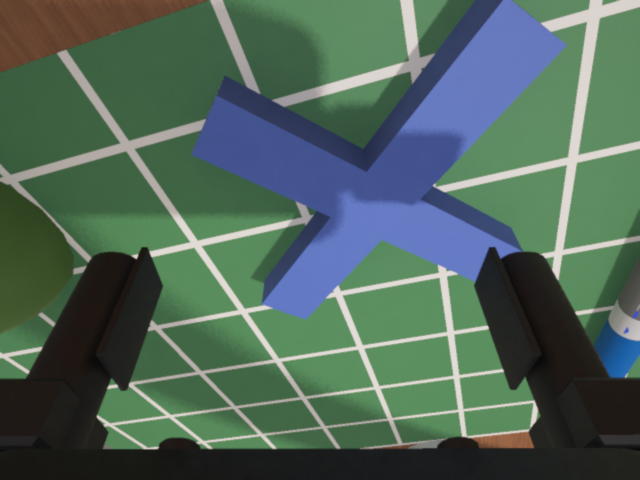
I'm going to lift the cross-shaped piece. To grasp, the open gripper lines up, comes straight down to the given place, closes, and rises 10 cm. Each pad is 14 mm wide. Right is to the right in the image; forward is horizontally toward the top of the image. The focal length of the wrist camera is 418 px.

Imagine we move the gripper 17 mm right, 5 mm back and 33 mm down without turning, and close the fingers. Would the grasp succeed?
Yes
